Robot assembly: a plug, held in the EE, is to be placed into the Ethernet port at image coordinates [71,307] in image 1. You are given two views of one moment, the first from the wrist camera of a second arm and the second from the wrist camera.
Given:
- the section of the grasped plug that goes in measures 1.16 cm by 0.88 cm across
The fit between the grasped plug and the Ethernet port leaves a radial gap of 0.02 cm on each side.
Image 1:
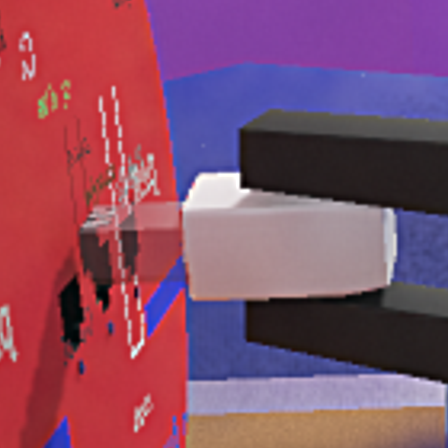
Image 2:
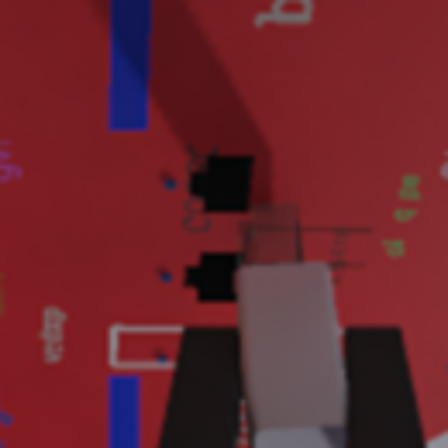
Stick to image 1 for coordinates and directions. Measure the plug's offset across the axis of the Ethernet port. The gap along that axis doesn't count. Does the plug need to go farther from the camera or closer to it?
Closer to the camera, by 5 mm.
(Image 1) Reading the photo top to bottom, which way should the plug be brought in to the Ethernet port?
Toward the bottom
